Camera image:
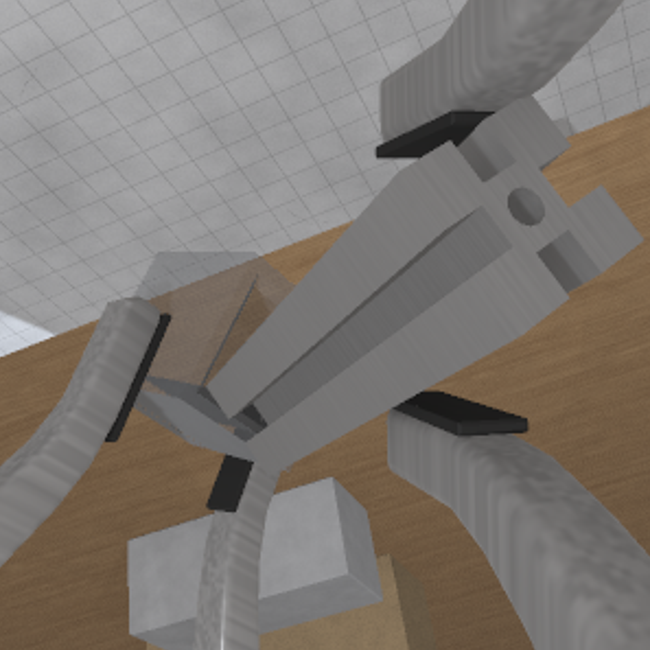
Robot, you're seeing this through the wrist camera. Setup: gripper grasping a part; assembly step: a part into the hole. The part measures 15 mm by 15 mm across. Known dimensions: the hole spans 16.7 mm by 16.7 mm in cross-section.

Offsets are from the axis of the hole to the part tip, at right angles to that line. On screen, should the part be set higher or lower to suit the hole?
higher

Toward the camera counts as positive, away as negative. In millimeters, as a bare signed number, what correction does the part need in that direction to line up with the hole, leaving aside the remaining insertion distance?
-3.9

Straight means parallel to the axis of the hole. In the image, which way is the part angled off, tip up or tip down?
Tip down

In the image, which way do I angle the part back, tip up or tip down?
Tip up

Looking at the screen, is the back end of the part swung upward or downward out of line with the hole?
upward

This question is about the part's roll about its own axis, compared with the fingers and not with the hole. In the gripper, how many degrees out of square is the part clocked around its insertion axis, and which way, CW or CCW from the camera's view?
29° CCW

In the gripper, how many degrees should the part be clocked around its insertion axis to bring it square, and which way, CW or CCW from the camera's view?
29° CW

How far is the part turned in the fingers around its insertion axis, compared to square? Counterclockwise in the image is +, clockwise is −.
29°

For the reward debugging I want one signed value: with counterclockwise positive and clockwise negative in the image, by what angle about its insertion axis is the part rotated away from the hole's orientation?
-31°

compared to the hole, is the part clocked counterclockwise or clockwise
clockwise

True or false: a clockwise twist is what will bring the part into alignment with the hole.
False

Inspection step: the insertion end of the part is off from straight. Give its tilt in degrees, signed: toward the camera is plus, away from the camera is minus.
-26°
